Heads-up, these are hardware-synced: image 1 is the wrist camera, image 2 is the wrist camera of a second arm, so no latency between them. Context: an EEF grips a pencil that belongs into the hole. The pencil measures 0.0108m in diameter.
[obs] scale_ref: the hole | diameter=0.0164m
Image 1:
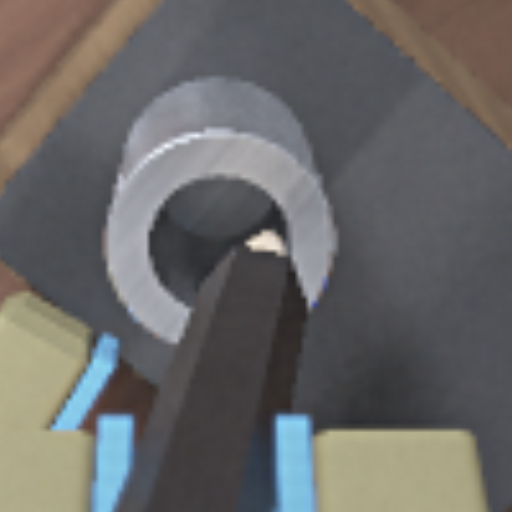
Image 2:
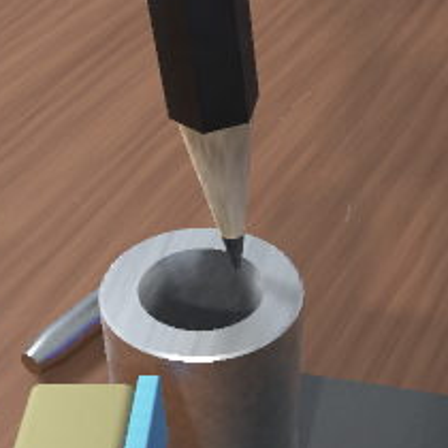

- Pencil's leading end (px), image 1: (272, 233)
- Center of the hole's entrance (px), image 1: (220, 245)
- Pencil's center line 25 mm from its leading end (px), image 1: (255, 294)
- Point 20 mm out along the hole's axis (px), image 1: (221, 292)
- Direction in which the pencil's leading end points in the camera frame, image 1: [0.11, -0.31, 0.94]
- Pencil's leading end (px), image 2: (237, 266)
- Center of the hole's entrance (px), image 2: (202, 288)
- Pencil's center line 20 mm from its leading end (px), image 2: (219, 142)
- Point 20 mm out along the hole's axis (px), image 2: (195, 156)
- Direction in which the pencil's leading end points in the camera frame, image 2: [0.04, 0.68, 0.73]
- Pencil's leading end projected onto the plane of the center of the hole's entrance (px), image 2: (237, 267)
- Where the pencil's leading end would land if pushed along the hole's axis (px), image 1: (272, 233)

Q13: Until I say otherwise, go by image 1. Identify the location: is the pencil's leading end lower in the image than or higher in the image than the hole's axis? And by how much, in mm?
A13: 1.5 mm higher

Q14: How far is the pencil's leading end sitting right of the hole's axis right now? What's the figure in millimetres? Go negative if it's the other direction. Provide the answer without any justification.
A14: 5.9

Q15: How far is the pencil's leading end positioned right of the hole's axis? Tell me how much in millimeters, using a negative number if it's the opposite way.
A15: 5.9

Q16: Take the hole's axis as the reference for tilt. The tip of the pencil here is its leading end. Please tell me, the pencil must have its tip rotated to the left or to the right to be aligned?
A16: To the left.

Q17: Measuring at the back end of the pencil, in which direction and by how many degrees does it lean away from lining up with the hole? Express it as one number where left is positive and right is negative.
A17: +6°

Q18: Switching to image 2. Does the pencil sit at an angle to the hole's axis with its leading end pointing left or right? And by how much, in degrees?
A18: 5° right

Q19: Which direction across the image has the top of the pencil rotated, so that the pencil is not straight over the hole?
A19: Left
